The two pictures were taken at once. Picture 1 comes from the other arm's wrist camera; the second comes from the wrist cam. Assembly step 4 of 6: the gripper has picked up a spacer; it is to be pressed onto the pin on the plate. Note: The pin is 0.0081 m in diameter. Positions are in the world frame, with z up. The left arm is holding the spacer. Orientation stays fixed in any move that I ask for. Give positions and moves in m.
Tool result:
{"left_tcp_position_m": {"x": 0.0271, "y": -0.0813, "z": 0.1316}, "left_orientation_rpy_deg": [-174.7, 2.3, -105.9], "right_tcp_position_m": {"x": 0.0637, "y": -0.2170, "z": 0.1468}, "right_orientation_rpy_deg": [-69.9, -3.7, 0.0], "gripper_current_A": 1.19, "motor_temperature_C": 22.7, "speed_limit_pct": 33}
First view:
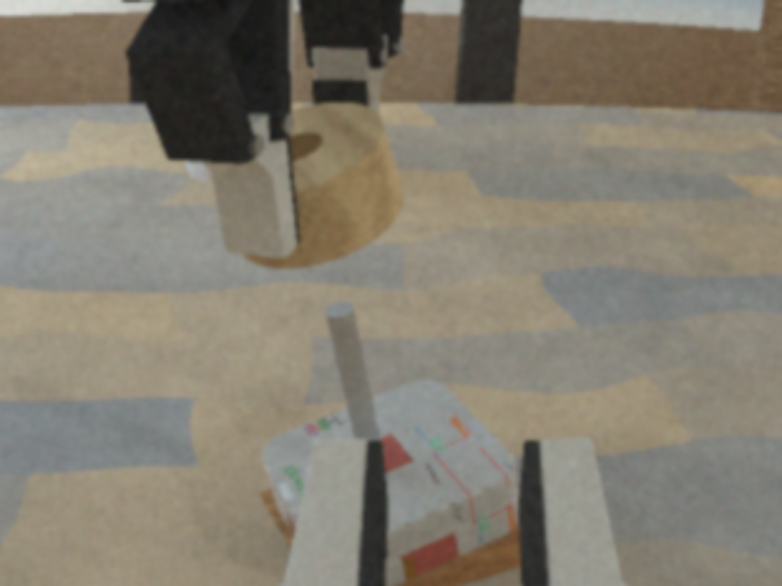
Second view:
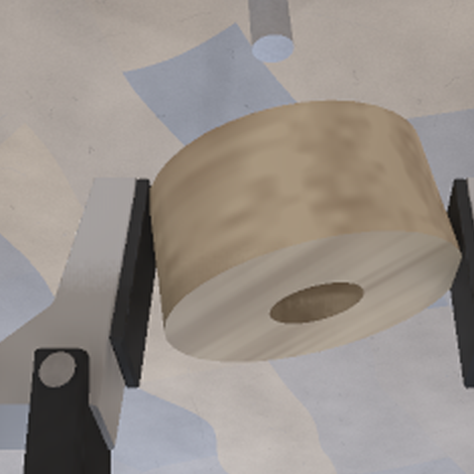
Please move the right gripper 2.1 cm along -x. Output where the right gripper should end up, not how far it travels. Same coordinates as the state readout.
{"x": 0.0427, "y": -0.2170, "z": 0.1468}
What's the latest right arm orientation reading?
[-69.9, -3.7, 0.0]
